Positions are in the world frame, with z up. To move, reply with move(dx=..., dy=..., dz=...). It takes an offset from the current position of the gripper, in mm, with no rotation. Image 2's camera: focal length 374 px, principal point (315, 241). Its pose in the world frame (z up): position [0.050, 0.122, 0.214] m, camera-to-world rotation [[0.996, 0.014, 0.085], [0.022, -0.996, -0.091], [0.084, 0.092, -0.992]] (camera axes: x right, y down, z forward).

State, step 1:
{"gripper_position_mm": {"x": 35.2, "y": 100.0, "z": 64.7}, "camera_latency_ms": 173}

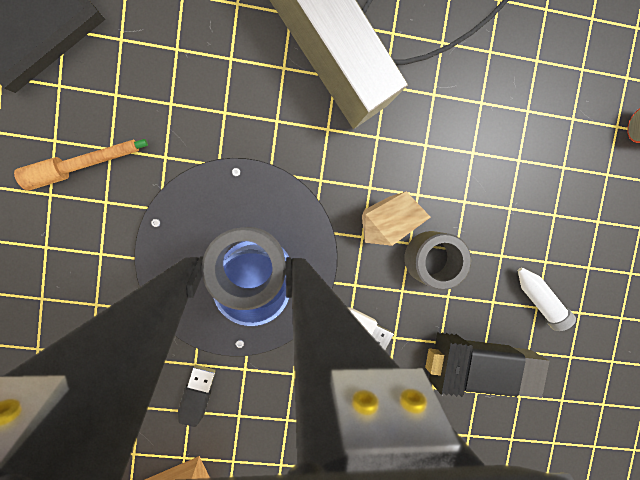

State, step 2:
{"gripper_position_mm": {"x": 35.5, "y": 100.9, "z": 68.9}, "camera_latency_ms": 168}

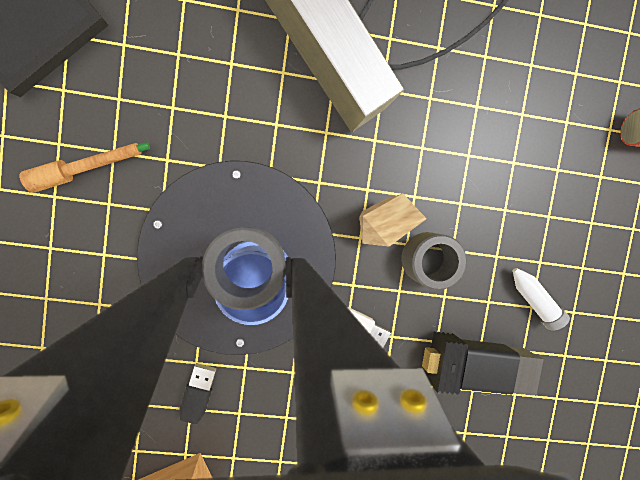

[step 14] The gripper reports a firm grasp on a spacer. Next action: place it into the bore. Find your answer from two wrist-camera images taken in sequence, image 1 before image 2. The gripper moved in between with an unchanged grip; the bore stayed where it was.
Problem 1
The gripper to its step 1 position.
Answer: move(dx=-0.3, dy=-0.9, dz=-4.2)

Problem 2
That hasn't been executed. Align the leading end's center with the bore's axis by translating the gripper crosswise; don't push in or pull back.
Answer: move(dx=0.3, dy=-13.0, dz=0.0)
